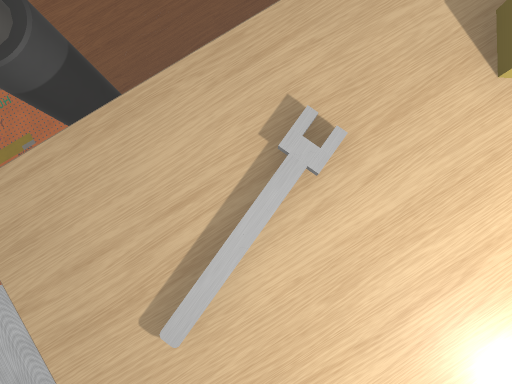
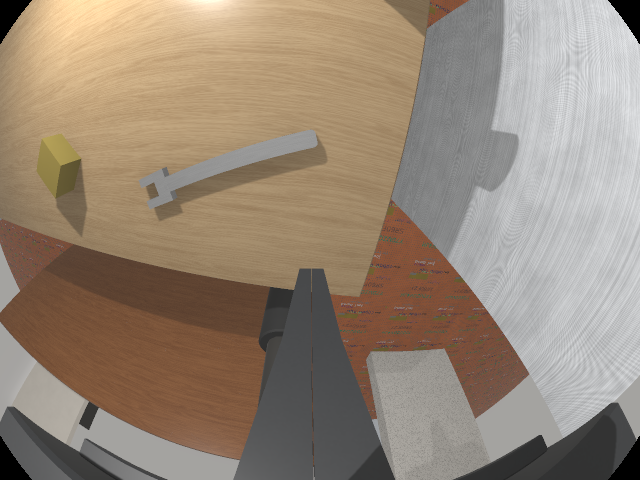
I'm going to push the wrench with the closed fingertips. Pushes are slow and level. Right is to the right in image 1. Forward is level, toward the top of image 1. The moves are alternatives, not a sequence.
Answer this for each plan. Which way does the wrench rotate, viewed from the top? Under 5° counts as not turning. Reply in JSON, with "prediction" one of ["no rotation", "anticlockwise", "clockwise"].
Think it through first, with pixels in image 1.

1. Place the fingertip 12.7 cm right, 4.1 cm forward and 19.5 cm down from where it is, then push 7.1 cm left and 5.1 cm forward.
Center of mass: (257, 217)
Path: (279, 248) to (201, 192)
Looking along the push, its line passes 1.1 cm left of the center of mass.
Pushing on the left turns it clockwise.
Answer: {"prediction": "clockwise"}

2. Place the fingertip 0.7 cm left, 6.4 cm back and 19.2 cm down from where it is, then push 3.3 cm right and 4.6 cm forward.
Center of mass: (257, 217)
Path: (126, 370) to (165, 316)
Looking along the push, its line passes 1.5 cm left of the center of mass.
The fingertip meets that side 72° from head-on, so it slides along it, and the force ends up near the center of mass.
Answer: {"prediction": "no rotation"}
